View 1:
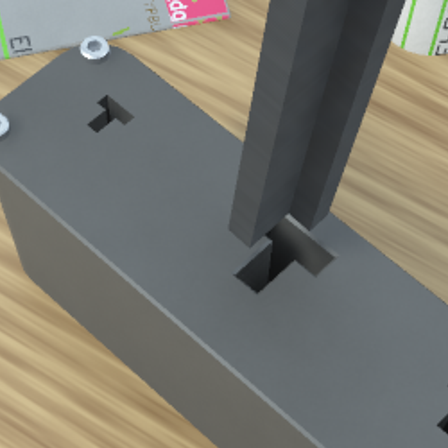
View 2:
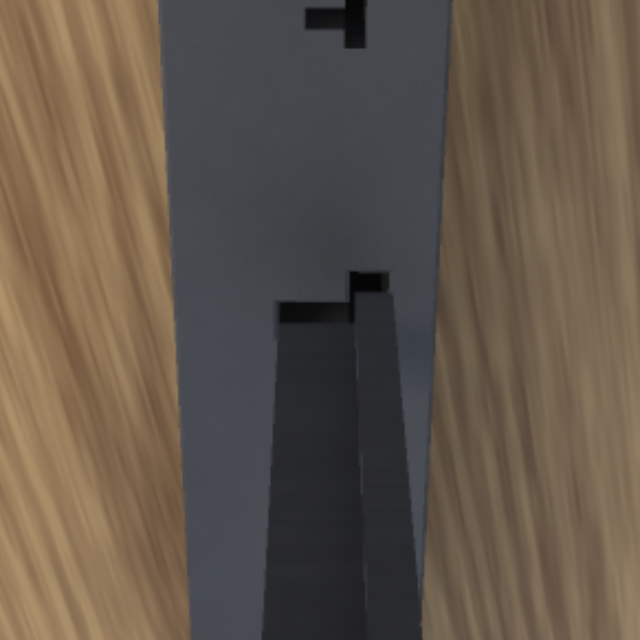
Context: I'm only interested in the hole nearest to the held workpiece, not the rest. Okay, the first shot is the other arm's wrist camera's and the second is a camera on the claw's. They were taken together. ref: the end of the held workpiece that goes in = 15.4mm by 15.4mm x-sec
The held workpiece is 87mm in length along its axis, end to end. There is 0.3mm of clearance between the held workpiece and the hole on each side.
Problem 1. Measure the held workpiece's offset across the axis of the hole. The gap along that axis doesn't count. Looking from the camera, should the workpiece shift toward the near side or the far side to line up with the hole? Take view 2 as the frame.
Far side
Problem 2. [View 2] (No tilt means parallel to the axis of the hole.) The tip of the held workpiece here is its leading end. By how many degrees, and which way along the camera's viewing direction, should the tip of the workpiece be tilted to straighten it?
5° away from the camera
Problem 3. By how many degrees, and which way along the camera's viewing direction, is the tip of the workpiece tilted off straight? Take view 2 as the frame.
5° toward the camera
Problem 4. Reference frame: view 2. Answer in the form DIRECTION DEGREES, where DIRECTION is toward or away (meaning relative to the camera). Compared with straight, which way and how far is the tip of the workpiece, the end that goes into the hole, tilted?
toward 5
